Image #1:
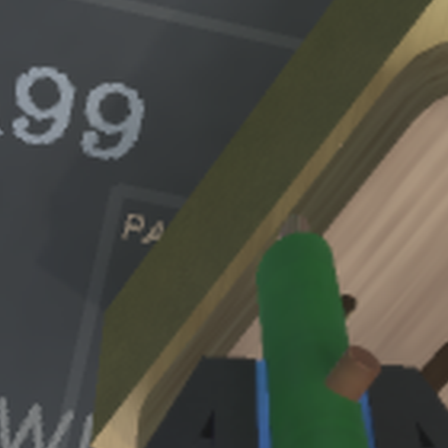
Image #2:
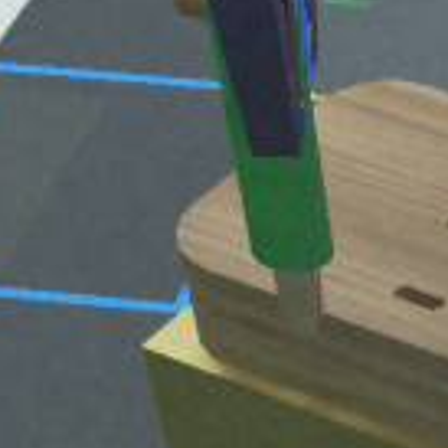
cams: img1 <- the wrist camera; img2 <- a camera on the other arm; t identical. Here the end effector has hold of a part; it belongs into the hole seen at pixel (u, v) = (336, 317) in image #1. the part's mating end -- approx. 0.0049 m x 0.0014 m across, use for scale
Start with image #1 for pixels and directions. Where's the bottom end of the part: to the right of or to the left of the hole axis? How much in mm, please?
left, 3.3 mm
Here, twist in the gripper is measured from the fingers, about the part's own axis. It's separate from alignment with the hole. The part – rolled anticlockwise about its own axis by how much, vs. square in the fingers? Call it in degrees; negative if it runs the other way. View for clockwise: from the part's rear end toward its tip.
-26
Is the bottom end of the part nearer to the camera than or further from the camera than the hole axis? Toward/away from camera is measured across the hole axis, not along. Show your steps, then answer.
Image #1: tip at (288, 223), hole at (336, 317)
Image #2: tip at (306, 330), hole at (419, 296)
Let g be the gap along the axis, d the offset away from image #1's camera, and s the offset to the right in image #1
s ≈ -3.3 mm
In image #1 it looks -10.1 mm out along the axis: 0.52 g + 0.85 d + 0.02 s = -10.1
In image #2 it looks -2.3 mm out along the axis: 0.8 g + 0.06 d + 0.59 s = -2.3
Solving: g = 0.5 mm, d = -12.1 mm
Answer: nearer
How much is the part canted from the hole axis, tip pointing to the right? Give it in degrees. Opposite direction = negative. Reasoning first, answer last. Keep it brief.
Tip at (288, 223)
30 mm back along its center line: (310, 390)
If it were straight, that would be at (310, 390)
The difference has a component of 0.0 px to the left
At about 12.29 px/mm, that's 0.0 / 12.29 = 0.0 mm
Its rear end leans asin(0.0 / 30) = 0° that way
Answer: 0
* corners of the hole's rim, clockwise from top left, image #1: (344, 292), (360, 302), (328, 340), (312, 331)
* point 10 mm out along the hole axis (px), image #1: (345, 368)
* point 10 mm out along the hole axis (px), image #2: (409, 215)
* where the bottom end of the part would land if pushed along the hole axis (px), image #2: (306, 334)
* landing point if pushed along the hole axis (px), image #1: (288, 220)
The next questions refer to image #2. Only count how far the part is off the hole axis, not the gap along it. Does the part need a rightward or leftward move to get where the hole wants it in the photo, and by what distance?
Rightward, 11.8 mm
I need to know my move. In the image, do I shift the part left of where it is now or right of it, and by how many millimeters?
Right of it, 11.8 mm
